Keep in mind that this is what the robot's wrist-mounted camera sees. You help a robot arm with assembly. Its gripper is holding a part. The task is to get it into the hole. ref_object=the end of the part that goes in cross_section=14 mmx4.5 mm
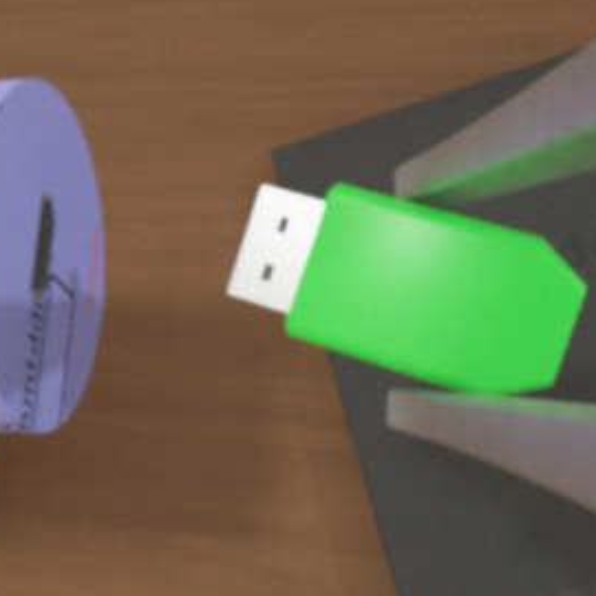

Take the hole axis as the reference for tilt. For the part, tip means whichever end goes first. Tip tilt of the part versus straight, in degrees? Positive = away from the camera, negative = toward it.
+7°
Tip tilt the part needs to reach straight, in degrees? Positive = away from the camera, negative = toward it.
-7°
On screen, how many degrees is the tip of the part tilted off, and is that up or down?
17°, up
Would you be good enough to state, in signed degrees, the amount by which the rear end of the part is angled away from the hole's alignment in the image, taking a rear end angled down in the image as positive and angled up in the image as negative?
+17°
